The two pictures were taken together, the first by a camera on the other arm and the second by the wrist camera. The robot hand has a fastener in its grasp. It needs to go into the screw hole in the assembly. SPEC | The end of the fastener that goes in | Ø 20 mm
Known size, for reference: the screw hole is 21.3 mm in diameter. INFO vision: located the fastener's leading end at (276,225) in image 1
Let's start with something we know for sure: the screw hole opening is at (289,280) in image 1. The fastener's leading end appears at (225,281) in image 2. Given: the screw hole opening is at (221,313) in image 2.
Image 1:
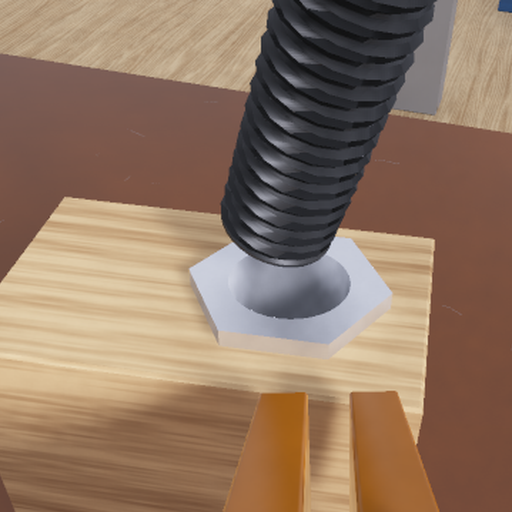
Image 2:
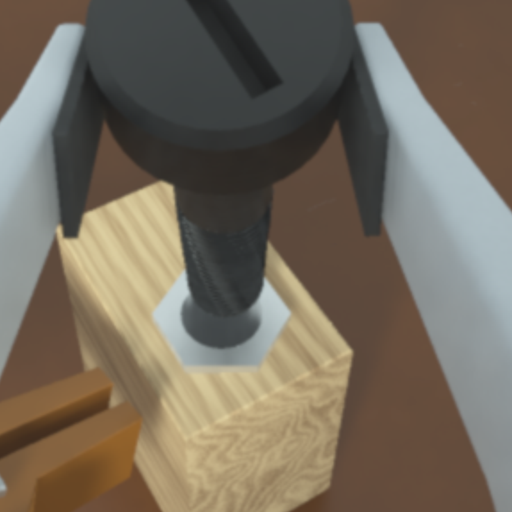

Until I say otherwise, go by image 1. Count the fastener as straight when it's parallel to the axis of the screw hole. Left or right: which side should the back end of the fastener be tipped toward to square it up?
Left

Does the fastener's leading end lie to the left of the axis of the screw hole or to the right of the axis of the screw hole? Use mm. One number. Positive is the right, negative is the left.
-2.3

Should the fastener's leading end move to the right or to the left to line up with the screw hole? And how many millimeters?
2.3 mm right

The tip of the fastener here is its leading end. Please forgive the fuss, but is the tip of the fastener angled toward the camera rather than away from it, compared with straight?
No

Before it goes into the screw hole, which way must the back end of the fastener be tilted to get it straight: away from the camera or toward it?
The back end must be tilted 13° away from the camera.

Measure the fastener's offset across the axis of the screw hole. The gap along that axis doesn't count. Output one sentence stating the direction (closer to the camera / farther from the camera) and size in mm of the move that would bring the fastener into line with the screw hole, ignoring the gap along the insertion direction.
Move it 3.3 mm closer to the camera.

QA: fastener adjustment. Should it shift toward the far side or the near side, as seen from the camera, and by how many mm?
Near side, 3.3 mm
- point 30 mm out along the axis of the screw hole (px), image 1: (293,108)
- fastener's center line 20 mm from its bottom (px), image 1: (310,127)
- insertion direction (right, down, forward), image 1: [-0.03, 0.69, 0.72]
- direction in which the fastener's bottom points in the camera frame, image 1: [-0.28, 0.49, 0.82]
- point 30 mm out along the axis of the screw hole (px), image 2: (221,242)
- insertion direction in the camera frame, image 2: [-0.01, 0.66, 0.75]
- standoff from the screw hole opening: 8.8 mm
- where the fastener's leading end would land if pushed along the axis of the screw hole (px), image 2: (225,300)
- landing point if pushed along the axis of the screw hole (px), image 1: (276,269)
